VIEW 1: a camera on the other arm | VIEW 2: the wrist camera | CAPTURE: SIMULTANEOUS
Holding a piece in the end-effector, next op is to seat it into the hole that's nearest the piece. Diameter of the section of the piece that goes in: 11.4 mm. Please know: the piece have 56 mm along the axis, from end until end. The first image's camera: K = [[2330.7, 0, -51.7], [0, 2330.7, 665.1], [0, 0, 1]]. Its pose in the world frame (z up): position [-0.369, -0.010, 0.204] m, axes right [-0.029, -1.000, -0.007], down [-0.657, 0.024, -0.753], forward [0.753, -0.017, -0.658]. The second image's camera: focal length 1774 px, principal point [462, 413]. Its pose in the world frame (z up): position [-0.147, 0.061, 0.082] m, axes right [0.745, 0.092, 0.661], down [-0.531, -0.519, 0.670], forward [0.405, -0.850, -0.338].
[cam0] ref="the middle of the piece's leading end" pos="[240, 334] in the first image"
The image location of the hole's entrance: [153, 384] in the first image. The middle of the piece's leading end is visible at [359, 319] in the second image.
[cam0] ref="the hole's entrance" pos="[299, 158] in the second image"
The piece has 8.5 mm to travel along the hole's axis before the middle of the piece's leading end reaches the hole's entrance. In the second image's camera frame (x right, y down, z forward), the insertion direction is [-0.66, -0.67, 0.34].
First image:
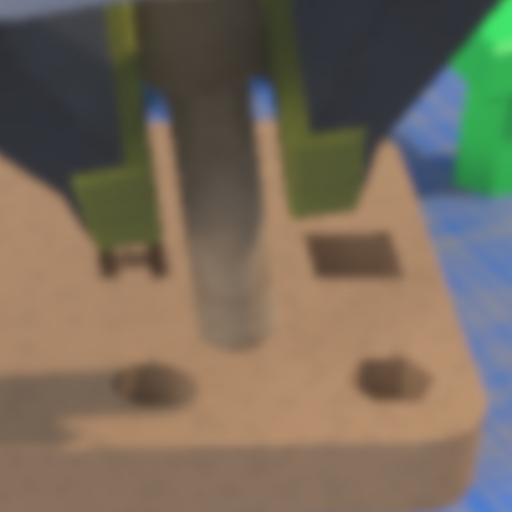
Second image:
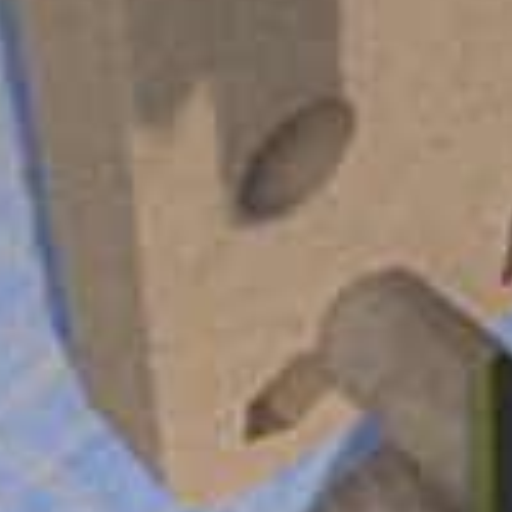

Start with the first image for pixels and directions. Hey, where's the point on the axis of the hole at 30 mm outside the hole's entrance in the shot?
[164, 200]
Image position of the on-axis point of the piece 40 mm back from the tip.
[205, 77]
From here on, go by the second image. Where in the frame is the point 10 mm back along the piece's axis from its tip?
[442, 386]
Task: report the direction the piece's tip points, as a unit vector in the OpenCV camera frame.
[-0.68, -0.55, 0.48]
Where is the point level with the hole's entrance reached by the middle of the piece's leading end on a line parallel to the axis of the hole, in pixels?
[293, 252]
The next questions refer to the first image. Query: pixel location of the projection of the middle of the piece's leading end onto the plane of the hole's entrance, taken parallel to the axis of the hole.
[235, 384]
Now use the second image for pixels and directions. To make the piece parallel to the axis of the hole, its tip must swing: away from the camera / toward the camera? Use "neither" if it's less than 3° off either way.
toward
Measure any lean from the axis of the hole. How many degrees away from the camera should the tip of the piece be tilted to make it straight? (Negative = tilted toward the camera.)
-9°
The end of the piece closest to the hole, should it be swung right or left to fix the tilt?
It should be swung right.
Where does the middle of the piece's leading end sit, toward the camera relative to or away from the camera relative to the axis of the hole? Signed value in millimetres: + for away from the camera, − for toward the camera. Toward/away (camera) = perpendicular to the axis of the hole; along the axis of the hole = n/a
10.4
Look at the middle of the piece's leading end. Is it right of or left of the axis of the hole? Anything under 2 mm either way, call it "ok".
left
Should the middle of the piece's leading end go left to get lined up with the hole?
no
